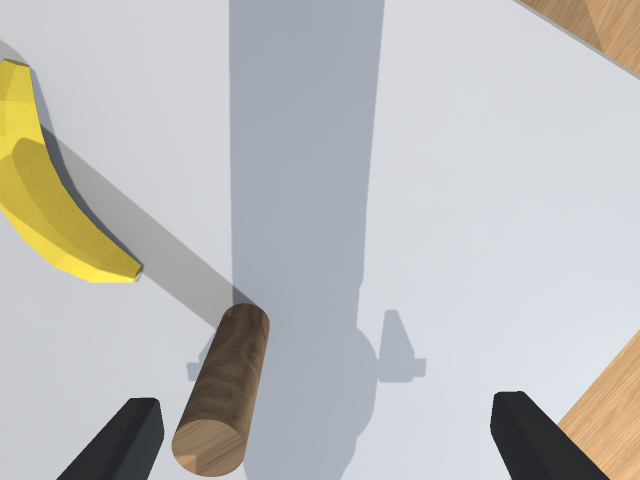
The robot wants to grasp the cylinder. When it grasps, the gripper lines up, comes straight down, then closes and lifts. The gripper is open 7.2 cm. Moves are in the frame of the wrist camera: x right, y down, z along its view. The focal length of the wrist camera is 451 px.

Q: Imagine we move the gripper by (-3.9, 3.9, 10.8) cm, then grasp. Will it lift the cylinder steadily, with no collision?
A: No.

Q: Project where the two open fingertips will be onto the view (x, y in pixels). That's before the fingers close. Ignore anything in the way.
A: (160, 408) and (317, 406)

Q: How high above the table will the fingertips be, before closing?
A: 4.1 cm

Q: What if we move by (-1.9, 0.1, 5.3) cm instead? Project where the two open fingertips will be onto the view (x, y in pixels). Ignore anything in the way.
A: (161, 358) and (375, 354)

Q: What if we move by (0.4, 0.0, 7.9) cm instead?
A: (241, 338) and (424, 334)
